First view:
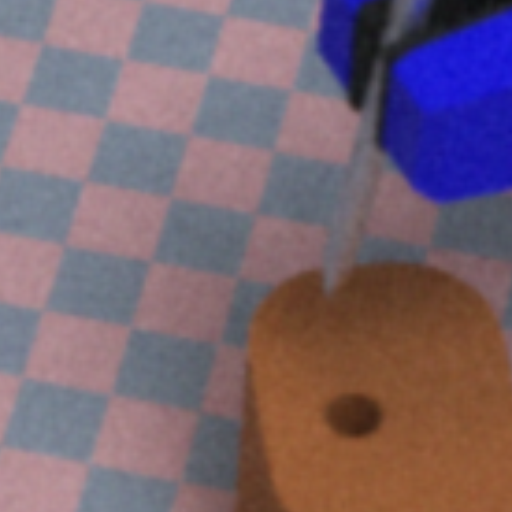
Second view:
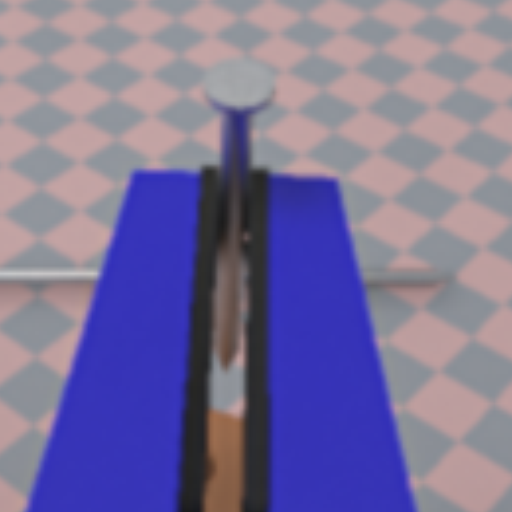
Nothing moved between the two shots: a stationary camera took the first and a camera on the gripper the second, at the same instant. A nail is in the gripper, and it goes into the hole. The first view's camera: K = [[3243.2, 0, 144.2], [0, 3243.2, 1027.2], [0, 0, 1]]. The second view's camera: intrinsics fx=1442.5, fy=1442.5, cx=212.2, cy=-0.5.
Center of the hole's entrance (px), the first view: (353,411)
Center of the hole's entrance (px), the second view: (193,464)
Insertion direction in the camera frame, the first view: [-0.03, 0.49, 0.87]
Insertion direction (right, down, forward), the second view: [-0.02, 0.85, 0.52]
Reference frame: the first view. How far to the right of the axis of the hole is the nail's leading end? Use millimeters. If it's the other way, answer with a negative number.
-3.4
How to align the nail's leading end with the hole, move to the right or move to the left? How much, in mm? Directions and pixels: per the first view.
Right, 3.4 mm
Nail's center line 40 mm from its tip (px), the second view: (238,99)
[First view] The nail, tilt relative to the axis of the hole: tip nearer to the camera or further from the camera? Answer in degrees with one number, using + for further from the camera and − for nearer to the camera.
-5.1
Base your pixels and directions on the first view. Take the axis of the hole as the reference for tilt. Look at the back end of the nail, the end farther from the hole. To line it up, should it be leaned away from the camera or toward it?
Toward it
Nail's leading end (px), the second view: (225,371)
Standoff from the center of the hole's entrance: 12.4 mm
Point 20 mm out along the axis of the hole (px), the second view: (196,330)
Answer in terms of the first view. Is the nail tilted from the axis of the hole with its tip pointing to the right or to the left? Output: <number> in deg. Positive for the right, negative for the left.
-7.1
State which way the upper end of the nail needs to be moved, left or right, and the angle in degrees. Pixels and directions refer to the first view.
Left, 7.1 degrees
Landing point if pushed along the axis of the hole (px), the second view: (222,451)
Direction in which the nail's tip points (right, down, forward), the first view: [-0.16, 0.55, 0.82]
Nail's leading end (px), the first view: (328,297)
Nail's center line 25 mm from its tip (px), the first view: (394,63)
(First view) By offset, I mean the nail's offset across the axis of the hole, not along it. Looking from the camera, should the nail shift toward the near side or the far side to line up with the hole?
Near side
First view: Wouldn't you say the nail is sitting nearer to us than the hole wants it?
No
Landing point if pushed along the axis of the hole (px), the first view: (317,394)
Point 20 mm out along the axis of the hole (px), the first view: (374,252)
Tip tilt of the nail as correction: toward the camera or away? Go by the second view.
As correction, the tip should be tilted 8.7° toward the camera.
